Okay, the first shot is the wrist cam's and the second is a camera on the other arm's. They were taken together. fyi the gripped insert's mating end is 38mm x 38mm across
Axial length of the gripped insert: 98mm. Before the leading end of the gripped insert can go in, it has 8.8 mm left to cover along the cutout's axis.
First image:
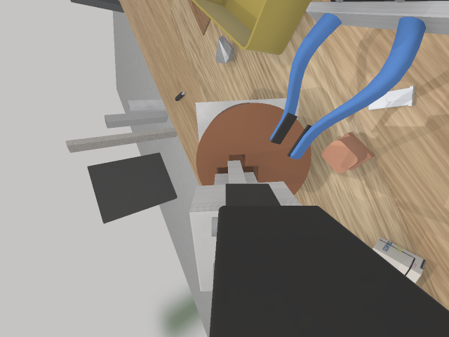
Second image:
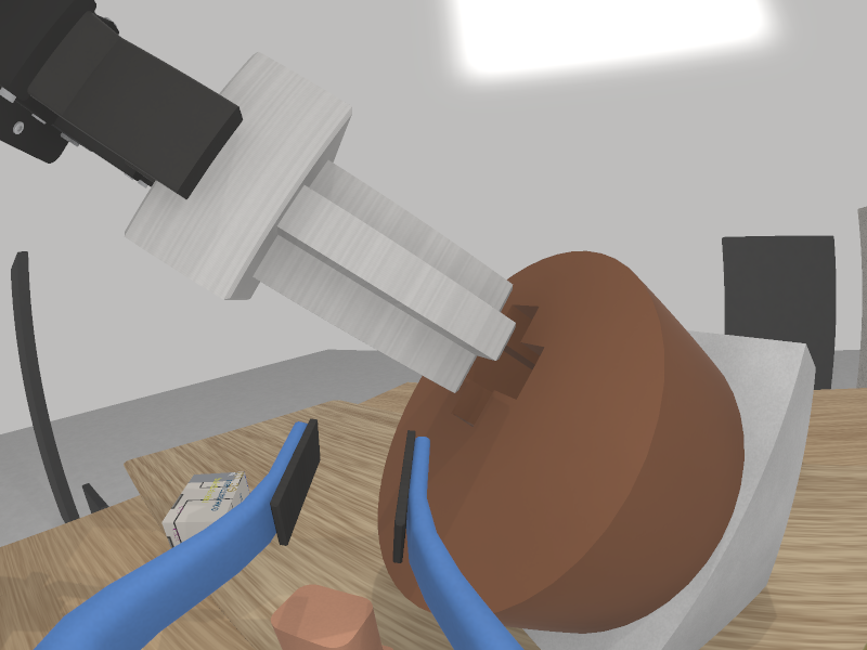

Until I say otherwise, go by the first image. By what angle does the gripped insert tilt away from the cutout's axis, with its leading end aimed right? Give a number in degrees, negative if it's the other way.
-1
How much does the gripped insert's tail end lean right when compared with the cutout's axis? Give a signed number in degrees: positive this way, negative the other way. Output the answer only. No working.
1
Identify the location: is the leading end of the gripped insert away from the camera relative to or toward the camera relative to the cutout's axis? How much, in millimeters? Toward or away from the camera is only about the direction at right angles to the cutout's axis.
0 mm
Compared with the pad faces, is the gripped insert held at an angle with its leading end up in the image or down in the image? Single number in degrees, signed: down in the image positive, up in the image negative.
0
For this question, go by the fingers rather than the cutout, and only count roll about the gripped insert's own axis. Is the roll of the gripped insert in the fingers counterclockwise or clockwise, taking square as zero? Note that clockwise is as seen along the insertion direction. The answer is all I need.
Counterclockwise
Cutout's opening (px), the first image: [237, 174]
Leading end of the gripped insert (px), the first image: [234, 178]
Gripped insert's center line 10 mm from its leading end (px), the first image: [235, 182]
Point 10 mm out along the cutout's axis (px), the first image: [238, 177]
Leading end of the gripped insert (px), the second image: [479, 338]
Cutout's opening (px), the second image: [494, 361]
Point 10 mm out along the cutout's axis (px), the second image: [470, 346]
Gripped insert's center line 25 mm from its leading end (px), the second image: [414, 297]
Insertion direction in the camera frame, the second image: [0.79, 0.51, 0.34]
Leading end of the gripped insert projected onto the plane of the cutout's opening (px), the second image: [499, 351]
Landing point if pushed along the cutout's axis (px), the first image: [233, 174]
